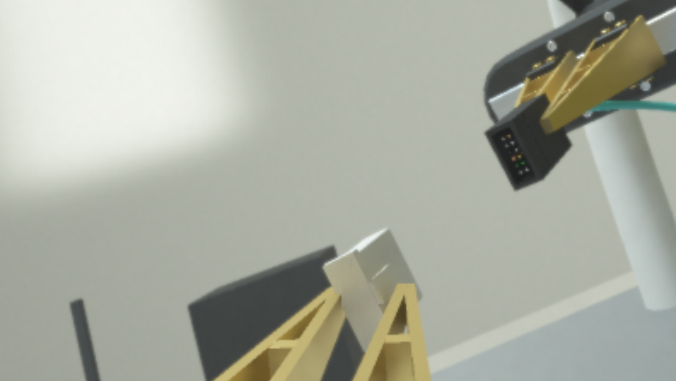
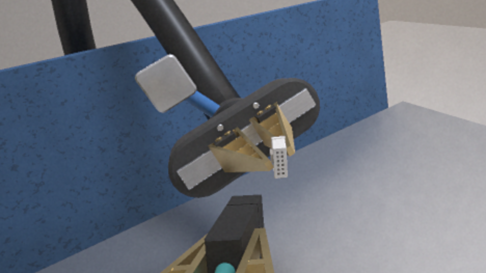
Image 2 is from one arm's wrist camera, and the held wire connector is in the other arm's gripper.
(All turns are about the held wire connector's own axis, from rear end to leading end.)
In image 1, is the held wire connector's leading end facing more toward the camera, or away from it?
Away
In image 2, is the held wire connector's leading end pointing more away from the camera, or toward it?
Toward
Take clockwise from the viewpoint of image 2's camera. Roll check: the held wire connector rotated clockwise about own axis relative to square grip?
Yes
